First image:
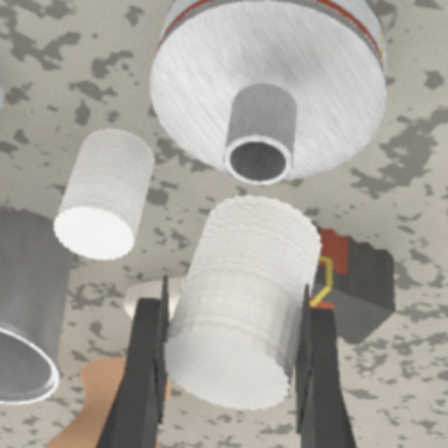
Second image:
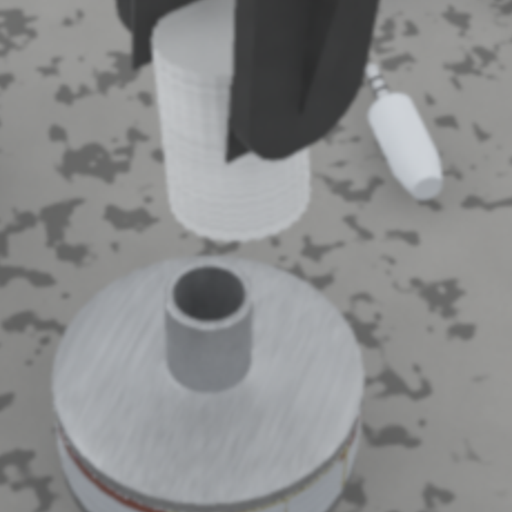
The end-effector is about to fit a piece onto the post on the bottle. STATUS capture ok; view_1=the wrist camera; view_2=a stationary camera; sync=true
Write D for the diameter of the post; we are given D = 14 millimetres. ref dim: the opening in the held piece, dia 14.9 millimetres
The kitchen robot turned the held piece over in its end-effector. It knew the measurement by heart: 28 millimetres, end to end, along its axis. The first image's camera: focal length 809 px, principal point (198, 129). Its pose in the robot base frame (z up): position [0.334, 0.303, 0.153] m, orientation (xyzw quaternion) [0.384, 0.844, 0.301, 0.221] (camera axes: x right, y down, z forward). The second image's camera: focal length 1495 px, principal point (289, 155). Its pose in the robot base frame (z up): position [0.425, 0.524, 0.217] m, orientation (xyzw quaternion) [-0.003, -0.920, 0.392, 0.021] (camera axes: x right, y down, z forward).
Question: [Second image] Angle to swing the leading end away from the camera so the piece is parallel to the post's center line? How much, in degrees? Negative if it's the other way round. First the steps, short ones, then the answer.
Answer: If it were straight, the piece would be seen about 45° from end-on
It's seen about 51° from end-on
Its tail end leans 51 - 45 = 6° away from the camera, so its leading end points towards the camera
So: 6

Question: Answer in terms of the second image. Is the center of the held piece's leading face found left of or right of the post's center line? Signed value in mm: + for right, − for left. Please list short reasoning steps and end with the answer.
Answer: Leading end at (239, 195), post at (209, 293)
Gap along the axis ≈ 21.8 mm
Pushed straight on, it lands at (238, 293)
Its miss has a component of 29.0 px right
Scale that way ≈ 6.4 px/mm
Offset = 29.0 / 6.4 = 4.5 mm
So: 4.5

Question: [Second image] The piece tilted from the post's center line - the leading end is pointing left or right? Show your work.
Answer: Leading end at (239, 195)
20 mm back along its center line: (231, 83)
If it were straight, that would be at (242, 93)
The difference has a component of 10.4 px left
At about 7.27 px/mm, that's 10.4 / 7.27 = 1.4 mm
Its tail end leans asin(1.4 / 20) = 4° that way, so its leading end points right
So: Right
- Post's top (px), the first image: (257, 161)
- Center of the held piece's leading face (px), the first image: (263, 235)
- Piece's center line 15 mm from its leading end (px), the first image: (243, 303)
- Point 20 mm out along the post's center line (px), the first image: (247, 239)
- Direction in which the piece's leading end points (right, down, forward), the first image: [0.27, -0.65, 0.71]
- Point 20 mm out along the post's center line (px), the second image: (208, 204)
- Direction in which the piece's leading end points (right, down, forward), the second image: [0.04, 0.79, 0.61]
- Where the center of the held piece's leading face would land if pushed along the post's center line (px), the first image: (272, 150)
